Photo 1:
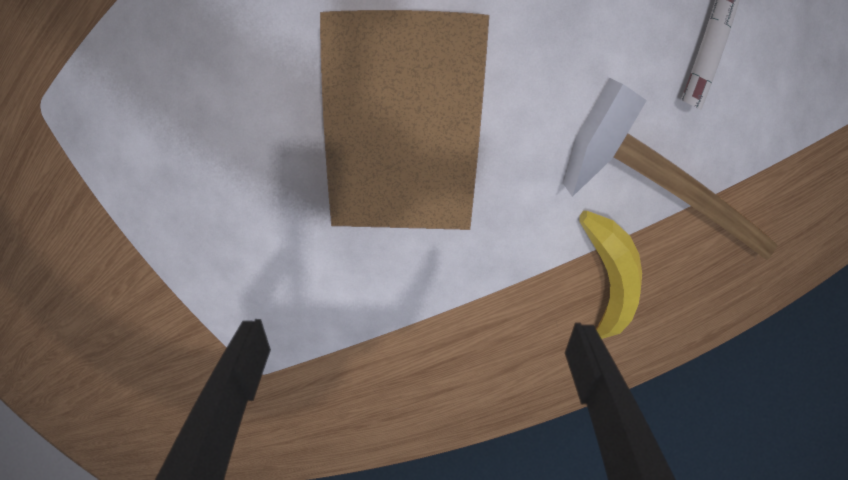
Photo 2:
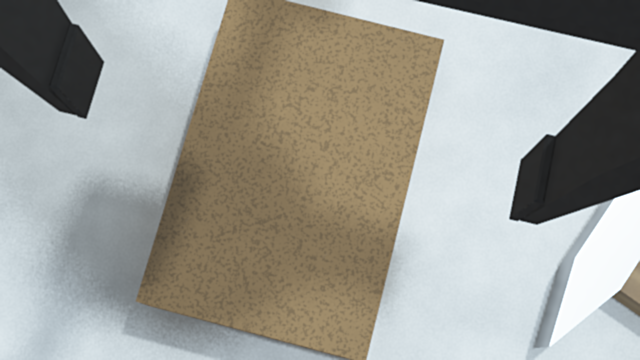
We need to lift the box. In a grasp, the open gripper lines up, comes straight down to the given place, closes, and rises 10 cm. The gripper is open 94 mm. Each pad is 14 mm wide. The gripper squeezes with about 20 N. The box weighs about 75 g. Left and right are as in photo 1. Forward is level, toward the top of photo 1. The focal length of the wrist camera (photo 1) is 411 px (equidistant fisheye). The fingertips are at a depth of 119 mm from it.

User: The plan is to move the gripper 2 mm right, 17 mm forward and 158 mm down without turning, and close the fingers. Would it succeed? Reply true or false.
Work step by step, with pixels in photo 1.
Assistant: Open fingertips: (347, 126) and (500, 128)
Their height above the table: 2 mm
Way in: a finger hits the box at (338, 149).
Answer: false

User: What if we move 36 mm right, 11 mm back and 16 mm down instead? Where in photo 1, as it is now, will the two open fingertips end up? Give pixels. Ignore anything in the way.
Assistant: (386, 327) and (638, 322)

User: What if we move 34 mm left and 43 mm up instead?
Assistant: (120, 431) and (471, 473)

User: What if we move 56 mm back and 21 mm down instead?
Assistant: (311, 389) and (527, 392)

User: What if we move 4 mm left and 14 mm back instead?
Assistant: (266, 362) and (549, 367)

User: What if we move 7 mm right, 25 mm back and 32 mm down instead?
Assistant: (320, 323) and (551, 324)

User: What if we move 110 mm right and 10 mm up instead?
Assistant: (626, 353) and (807, 327)

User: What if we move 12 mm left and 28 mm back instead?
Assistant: (256, 386) and (518, 393)

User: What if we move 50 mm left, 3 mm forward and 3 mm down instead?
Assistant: (143, 312) and (408, 328)
